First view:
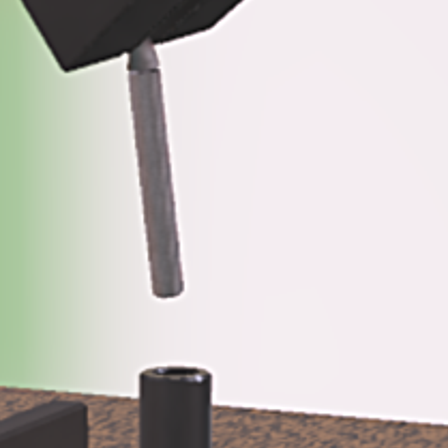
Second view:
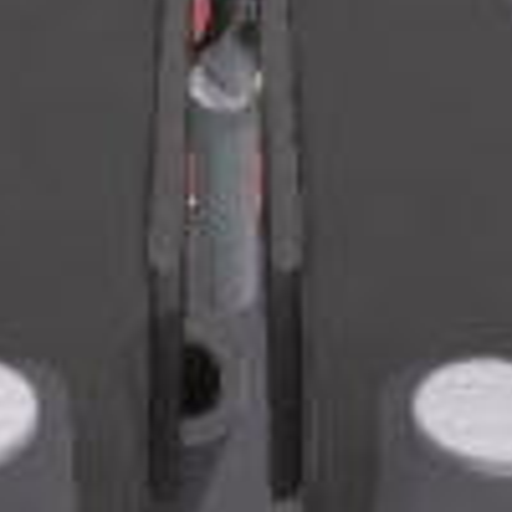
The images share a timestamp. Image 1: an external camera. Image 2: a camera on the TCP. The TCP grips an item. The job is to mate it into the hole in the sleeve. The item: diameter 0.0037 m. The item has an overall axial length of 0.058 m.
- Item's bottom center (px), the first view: (168, 294)
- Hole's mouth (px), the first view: (175, 371)
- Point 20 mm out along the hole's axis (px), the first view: (175, 195)
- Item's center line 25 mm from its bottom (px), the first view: (144, 76)
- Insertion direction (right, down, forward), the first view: [0.02, 0.98, 0.22]
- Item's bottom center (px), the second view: (224, 289)
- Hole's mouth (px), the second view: (184, 375)
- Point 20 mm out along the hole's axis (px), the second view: (236, 235)
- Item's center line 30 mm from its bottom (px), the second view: (224, 35)
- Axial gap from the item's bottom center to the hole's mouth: 8.5 mm
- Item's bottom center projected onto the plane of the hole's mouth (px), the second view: (203, 345)
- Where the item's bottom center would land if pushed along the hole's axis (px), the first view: (168, 368)
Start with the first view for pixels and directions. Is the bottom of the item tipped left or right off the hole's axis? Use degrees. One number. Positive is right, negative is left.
6
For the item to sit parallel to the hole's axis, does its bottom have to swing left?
Yes
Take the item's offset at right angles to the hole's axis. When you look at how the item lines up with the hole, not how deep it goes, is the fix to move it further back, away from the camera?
No
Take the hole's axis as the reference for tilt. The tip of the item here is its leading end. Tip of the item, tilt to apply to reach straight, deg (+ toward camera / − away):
7°
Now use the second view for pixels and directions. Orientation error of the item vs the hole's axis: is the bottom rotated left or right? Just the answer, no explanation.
Right
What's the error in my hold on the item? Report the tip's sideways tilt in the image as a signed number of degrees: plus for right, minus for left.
9°
